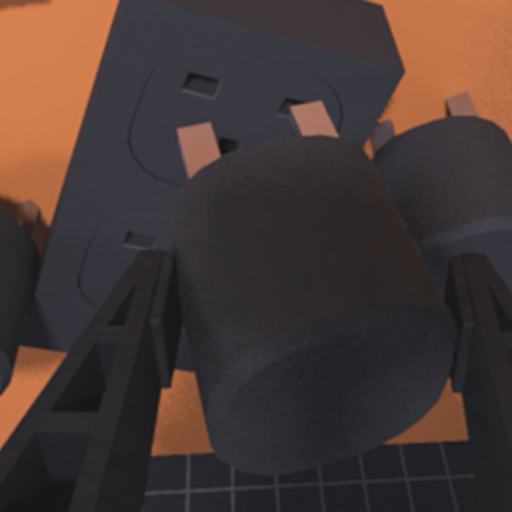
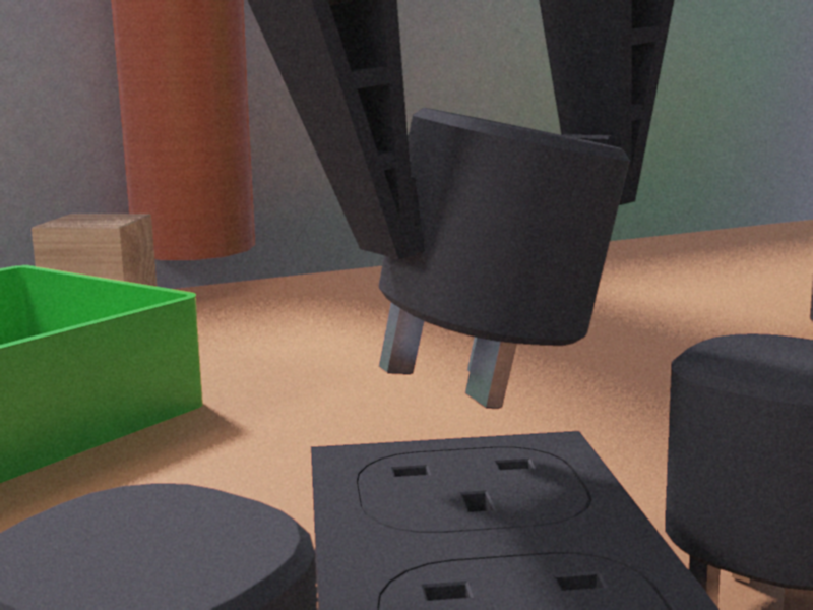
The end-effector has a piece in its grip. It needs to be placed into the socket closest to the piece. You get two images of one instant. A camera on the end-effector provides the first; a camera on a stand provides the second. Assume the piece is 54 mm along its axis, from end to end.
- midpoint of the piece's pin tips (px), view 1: [251, 155]
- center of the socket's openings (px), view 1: [236, 130]
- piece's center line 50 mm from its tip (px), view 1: [331, 381]
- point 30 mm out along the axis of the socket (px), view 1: [239, 229]
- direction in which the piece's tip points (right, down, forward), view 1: [-0.29, -0.61, 0.74]
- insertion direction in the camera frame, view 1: [-0.09, -0.57, 0.82]
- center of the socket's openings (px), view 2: [470, 485]
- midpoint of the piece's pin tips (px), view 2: [463, 389]
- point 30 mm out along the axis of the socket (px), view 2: [470, 341]
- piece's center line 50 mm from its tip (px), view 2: [517, 147]
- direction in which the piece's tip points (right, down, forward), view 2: [-0.20, 0.96, 0.20]
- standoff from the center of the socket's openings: 17 mm
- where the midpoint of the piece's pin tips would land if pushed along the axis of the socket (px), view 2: [463, 469]
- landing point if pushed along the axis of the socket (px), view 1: [248, 102]
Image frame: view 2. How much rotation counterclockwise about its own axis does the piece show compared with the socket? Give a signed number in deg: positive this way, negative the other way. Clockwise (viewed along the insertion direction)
22
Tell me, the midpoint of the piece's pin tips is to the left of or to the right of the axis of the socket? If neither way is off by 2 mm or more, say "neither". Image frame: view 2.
neither
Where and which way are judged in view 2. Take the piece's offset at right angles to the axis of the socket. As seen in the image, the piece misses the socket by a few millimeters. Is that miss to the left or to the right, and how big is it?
To the left, 1 mm
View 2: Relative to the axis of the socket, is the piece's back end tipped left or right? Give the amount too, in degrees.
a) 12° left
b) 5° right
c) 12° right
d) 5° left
c
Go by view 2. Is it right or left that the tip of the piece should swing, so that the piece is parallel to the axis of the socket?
right
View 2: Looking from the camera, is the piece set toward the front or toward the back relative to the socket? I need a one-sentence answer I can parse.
It is set toward the back.
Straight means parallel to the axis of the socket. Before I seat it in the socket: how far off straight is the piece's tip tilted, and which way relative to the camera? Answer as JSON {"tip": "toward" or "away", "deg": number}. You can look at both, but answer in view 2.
{"tip": "toward", "deg": 2}
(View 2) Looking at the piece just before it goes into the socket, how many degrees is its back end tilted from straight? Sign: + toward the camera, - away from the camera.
-2°
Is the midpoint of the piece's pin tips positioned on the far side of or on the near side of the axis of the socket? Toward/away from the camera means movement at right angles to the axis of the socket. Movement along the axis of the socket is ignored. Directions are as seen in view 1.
near side
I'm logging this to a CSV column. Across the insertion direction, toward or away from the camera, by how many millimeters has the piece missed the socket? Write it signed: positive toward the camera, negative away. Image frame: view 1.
8
